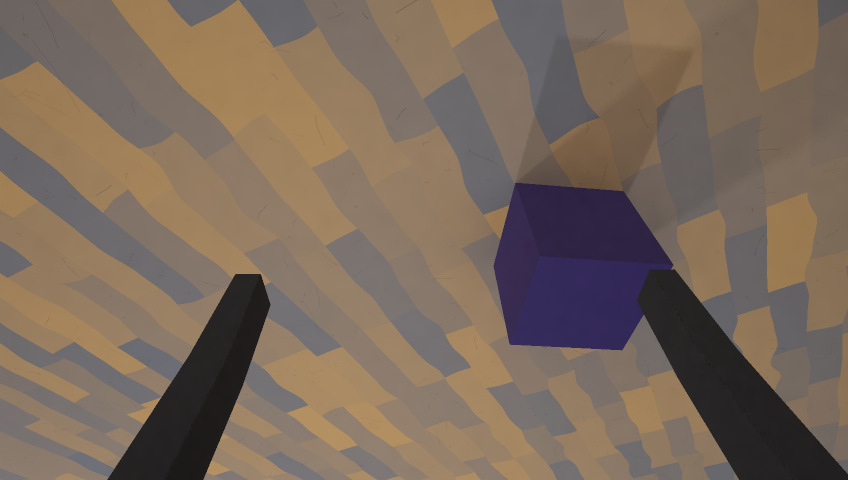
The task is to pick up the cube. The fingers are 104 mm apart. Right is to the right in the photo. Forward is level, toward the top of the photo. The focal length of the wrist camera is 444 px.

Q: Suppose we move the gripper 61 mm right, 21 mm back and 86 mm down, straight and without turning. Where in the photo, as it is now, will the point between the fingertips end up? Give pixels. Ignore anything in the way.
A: (572, 185)

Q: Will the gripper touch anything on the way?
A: No

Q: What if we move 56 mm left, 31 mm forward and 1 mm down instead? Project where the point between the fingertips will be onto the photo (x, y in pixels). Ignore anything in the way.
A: (220, 193)

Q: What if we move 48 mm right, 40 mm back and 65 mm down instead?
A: (547, 248)

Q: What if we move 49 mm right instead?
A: (631, 286)

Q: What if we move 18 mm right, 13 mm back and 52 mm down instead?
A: (490, 216)
